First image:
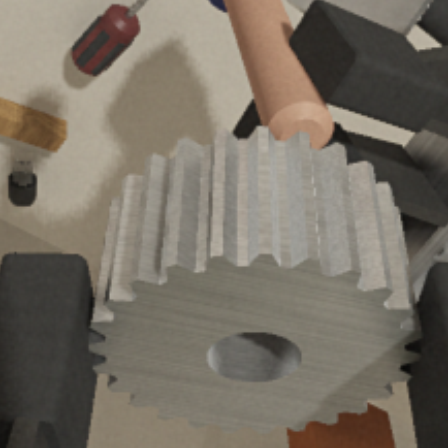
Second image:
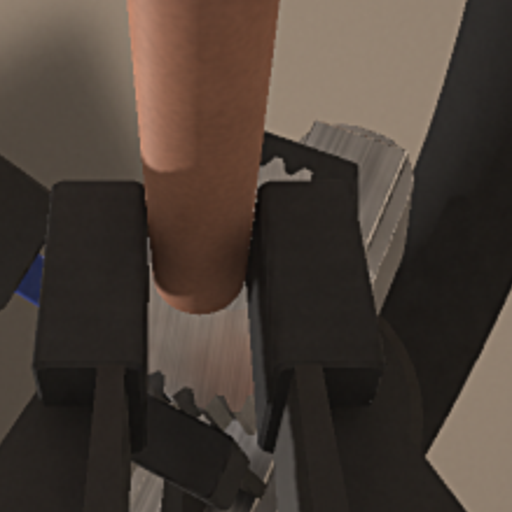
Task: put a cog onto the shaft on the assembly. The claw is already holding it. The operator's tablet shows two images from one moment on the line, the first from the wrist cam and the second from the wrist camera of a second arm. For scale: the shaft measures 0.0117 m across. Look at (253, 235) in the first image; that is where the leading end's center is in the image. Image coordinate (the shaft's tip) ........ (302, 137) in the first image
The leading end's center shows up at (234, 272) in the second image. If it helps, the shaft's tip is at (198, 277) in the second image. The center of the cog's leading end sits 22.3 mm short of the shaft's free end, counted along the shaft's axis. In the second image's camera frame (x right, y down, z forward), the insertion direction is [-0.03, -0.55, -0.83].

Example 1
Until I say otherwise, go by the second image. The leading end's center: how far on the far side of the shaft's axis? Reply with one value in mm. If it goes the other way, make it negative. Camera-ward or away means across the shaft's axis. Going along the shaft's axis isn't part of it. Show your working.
The second image: leading end at (234, 272), shaft at (198, 277)
The first image: leading end at (253, 235), shaft at (302, 137)
Let g be the gap along the axis, d the offset away from the second image's camera, and s the offset to the right in the second image
s ≈ 4.8 mm
In the second image it looks -0.8 mm out along the axis: 0.41 g - 0.91 d + 0.05 s = -0.8
In the first image it looks 10.7 mm out along the axis: 0.62 g - 0.54 d + 0.57 s = 10.7
Solving: g = 22.8 mm, d = 11.4 mm
Answer: 11.4
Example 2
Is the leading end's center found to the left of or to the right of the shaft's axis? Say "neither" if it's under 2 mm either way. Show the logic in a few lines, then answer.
Leading end at (234, 272), shaft at (198, 277)
Gap along the axis ≈ 22.3 mm
Pushed straight on, it lands at (240, 202)
Its miss has a component of 37.3 px to the right
Scale that way ≈ 7.71 px/mm
Offset = 37.3 / 7.71 = 4.8 mm
Answer: Right
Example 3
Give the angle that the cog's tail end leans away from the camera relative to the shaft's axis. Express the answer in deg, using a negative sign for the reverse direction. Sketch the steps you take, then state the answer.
Leading end at (234, 272)
10 mm back along its center line: (241, 292)
If it were straight, that would be at (231, 298)
The difference has a component of 5.8 px further from the camera
At about 5.64 px/mm, that's 5.8 / 5.64 = 1.0 mm
Its tail end leans asin(1.0 / 10) = 6° that way, so its leading end points nearer to the camera
Answer: 6
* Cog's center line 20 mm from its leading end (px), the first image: (254, 356)
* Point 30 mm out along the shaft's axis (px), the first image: (349, 264)
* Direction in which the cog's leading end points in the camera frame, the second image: [-0.19, -0.47, -0.86]
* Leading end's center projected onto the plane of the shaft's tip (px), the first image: (230, 143)
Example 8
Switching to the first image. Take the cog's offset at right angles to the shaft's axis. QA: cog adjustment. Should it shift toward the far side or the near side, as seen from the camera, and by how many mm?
Far side, 3.3 mm
